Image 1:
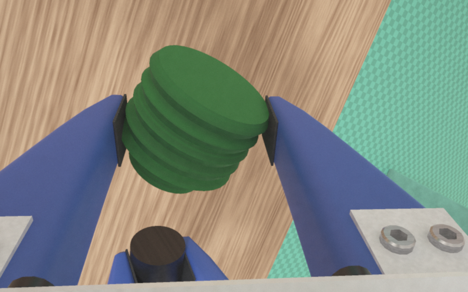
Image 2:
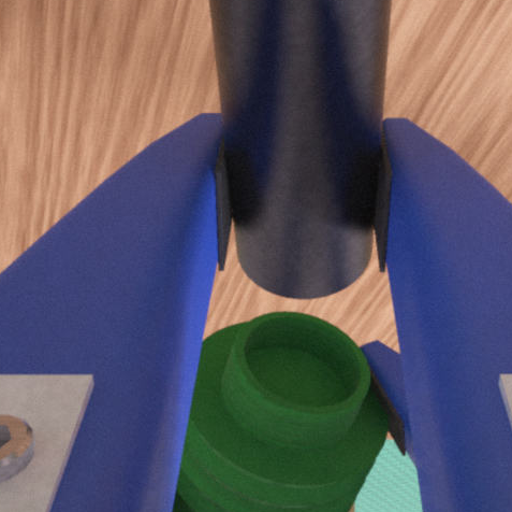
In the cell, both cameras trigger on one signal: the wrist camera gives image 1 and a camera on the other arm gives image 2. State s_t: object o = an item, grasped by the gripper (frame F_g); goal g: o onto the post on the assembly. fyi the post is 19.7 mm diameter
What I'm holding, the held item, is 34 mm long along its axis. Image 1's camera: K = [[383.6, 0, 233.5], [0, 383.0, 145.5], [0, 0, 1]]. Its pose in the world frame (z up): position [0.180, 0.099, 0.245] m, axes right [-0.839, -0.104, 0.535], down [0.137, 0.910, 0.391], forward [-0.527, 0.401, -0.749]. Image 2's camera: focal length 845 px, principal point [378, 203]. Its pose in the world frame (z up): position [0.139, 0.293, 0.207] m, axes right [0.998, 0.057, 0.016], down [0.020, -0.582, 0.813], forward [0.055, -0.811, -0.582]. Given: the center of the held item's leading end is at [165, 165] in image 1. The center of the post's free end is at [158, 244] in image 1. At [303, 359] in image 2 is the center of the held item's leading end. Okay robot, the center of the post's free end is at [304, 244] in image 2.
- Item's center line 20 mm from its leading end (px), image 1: [194, 118]
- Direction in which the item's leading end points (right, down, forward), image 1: [-0.52, 0.72, 0.46]
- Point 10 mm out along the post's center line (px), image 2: [305, 285]
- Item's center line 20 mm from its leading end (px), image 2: [273, 434]
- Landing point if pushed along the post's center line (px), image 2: [301, 236]
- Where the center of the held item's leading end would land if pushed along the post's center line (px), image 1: [158, 241]

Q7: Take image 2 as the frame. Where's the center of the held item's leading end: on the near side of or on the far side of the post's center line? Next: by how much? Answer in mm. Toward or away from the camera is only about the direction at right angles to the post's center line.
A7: 1.5 mm to the far side

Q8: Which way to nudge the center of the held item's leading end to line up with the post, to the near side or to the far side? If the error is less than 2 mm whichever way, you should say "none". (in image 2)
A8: none

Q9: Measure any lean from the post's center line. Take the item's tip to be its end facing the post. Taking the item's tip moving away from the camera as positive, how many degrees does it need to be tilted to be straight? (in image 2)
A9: -13°

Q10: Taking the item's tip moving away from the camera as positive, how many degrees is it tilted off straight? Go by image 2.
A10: 13°

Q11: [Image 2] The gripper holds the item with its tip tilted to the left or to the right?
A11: The tip is tilted to the right.
